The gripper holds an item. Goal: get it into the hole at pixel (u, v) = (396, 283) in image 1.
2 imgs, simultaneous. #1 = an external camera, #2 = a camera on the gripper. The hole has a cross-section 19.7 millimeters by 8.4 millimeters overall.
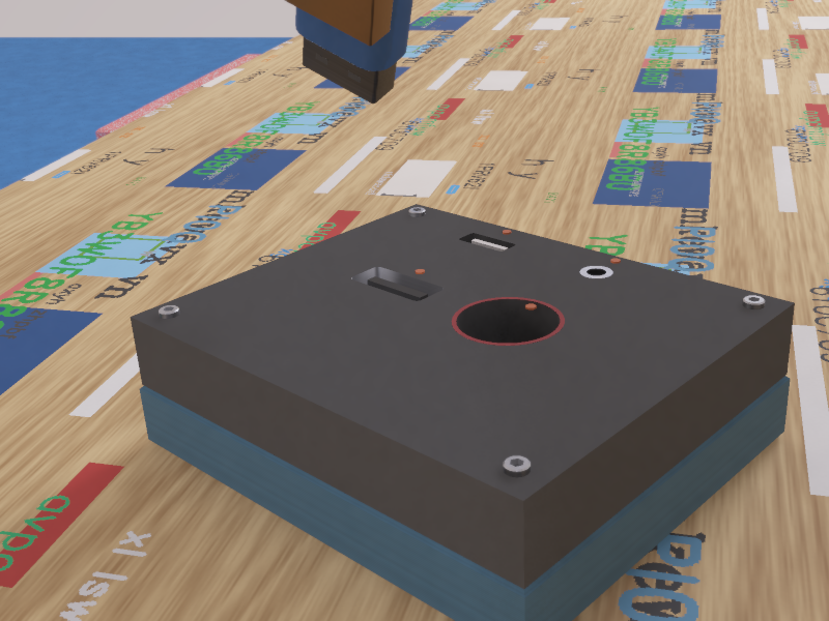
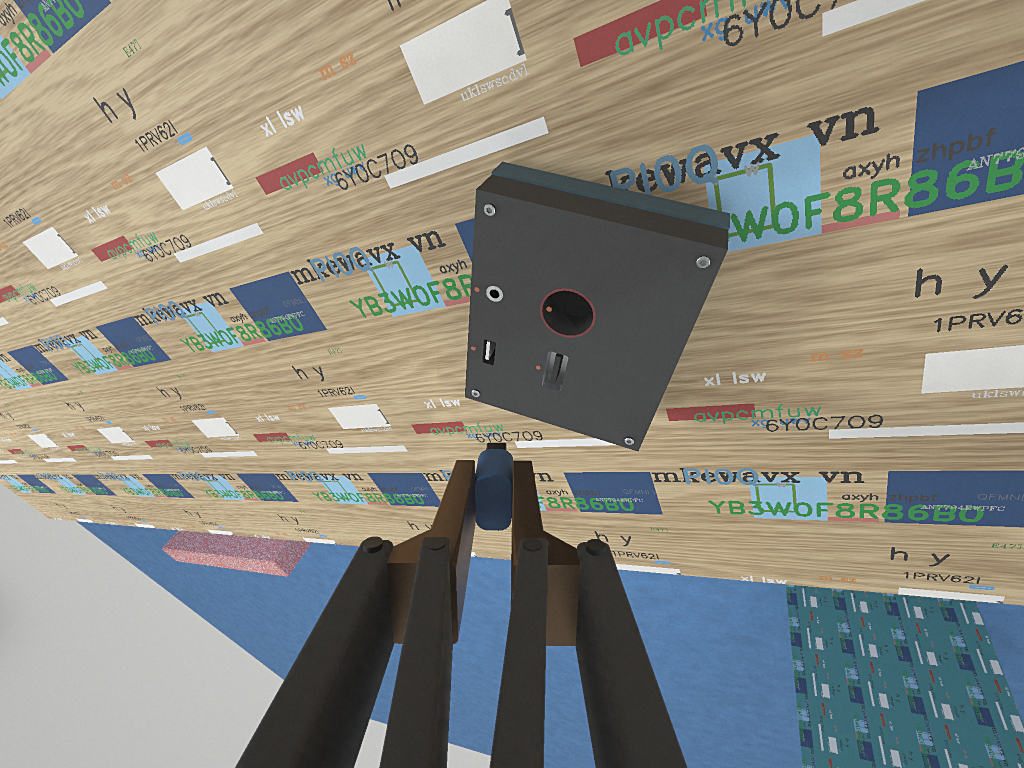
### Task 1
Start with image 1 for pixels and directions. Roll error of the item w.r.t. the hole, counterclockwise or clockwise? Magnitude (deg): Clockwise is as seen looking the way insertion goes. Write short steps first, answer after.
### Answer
Across its leading end, its midline runs from (311, 56) to (384, 96)
Matched to the hole, that would run from (317, 53) to (379, 100)
So it's rolled about 10° counterclockwise
So: counterclockwise, 10°
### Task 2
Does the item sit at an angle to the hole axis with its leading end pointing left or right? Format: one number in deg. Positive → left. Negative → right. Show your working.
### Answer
Leading end at (347, 76)
10 mm back along its center line: (350, 37)
If it were straight, that would be at (344, 27)
The difference has a component of 6.3 px right
At about 4.93 px/mm, that's 6.3 / 4.93 = 1.3 mm
Its rear end leans asin(1.3 / 10) = 7° that way, so its leading end points left
So: 7
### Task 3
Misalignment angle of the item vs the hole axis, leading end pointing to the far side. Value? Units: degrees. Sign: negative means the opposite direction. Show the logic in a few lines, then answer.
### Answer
If it were straight, the item would be seen about 78° from end-on
It's seen about 50° from end-on
Its rear end leans 78 - 50 = 28° to the near side, so its leading end points to the far side
So: 28
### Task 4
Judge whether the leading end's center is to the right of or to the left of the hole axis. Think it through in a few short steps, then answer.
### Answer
Leading end at (347, 76), hole at (396, 283)
Gap along the axis ≈ 38.3 mm
Pushed straight in, it lands at (360, 246)
Its miss has a component of 33.2 px left
Scale that way ≈ 4.67 px/mm
Offset = 33.2 / 4.67 = 7.1 mm
So: left
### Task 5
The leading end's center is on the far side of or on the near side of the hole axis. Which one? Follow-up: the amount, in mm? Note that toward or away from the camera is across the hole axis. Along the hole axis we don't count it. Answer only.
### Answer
far side, 22.0 mm
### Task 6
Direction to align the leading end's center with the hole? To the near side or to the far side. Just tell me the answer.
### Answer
near side
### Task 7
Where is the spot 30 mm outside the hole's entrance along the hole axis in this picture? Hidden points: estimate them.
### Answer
(387, 141)
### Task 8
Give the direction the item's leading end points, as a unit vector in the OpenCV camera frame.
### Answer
[-0.11, 0.61, 0.78]
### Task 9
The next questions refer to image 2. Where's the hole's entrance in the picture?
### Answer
(554, 371)
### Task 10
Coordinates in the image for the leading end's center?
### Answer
(496, 464)
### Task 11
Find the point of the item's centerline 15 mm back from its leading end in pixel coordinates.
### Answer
(495, 483)
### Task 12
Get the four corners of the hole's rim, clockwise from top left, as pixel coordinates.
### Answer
(548, 350), (568, 356), (560, 391), (541, 386)
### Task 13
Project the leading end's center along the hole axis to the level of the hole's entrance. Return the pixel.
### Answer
(525, 400)
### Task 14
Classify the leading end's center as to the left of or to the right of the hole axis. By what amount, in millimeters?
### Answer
left, 6.6 mm
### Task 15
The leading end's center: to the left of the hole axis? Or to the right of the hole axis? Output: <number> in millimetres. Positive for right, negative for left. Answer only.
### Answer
-6.6
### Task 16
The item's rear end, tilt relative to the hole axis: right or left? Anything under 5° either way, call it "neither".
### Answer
right
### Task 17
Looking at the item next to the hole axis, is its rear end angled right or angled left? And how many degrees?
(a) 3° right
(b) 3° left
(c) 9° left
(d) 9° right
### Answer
d
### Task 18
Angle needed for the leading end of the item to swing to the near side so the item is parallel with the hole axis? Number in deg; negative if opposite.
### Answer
28
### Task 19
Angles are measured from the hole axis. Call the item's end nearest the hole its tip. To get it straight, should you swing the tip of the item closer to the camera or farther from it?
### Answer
closer
